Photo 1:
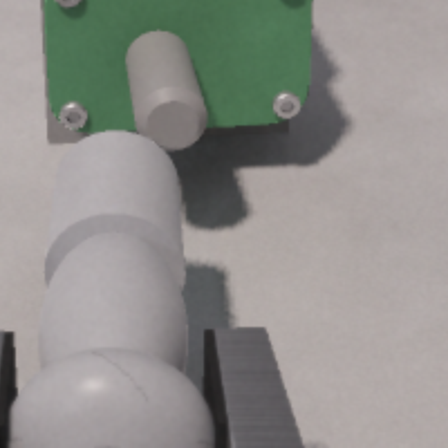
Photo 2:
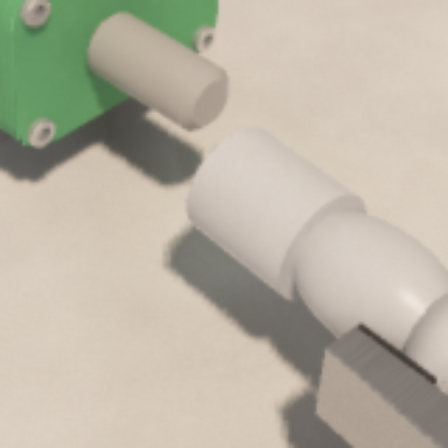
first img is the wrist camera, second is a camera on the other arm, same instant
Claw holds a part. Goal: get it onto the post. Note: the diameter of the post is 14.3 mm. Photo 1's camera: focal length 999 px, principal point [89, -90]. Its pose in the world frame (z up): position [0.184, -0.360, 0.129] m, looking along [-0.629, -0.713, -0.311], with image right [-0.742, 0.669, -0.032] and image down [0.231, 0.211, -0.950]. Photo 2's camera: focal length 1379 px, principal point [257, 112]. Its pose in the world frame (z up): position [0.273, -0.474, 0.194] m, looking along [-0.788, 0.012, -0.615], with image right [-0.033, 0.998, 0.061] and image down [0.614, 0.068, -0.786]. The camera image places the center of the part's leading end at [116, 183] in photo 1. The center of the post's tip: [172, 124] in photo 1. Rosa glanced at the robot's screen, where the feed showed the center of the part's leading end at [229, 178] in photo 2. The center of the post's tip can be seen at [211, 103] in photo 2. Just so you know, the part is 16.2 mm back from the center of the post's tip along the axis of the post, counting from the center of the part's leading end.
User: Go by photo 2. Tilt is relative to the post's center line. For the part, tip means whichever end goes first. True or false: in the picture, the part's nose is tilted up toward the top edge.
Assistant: True
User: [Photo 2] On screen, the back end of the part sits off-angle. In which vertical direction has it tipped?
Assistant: Down
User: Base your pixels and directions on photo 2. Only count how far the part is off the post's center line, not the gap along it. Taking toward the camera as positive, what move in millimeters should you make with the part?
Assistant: -6.7 mm
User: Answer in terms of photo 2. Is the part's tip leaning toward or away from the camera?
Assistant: It's leaning away from the camera.
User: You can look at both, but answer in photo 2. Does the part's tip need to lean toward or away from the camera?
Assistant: It needs to lean toward the camera.
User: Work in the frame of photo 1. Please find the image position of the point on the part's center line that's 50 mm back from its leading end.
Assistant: [111, 401]
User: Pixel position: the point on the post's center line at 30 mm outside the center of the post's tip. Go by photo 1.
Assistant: [193, 216]
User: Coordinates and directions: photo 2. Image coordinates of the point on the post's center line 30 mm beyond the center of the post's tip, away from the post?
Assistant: [328, 174]
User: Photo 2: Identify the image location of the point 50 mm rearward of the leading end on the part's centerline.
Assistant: [433, 330]
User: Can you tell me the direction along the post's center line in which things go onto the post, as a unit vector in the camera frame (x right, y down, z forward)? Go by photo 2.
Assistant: [-0.75, -0.45, 0.50]
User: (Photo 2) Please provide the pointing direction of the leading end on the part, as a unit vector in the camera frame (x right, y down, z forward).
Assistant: [-0.69, -0.48, 0.54]
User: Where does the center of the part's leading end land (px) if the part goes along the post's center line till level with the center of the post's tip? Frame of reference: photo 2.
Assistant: [167, 138]
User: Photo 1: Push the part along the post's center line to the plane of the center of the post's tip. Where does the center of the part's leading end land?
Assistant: [111, 136]
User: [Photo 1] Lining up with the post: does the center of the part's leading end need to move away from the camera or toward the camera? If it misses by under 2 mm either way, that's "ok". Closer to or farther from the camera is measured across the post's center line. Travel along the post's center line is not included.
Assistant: ok
